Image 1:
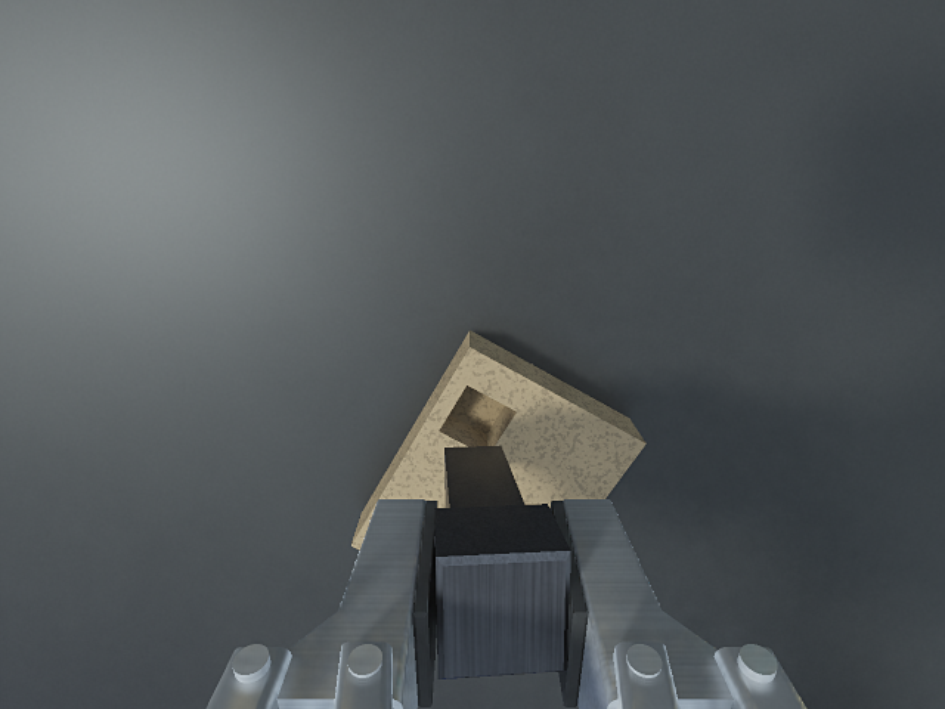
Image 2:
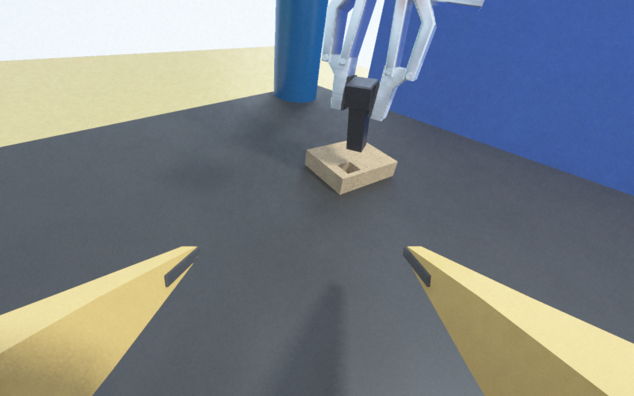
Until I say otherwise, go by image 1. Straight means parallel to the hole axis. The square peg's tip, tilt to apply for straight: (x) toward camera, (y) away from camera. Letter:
x

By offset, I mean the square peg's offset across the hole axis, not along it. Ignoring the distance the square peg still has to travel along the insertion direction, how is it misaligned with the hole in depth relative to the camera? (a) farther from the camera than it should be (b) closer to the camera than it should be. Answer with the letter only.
a

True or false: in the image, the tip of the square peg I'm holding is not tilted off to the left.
False

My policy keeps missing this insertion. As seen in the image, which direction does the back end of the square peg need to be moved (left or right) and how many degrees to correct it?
Left, 5 degrees

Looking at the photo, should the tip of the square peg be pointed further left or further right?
It should be pointed further right.

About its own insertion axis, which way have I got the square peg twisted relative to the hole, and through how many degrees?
Counterclockwise, through 30 degrees.

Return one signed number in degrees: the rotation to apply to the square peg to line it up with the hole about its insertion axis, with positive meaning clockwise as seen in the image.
30

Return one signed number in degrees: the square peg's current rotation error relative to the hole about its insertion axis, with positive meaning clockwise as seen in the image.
-30

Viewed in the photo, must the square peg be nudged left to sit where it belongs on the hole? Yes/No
No
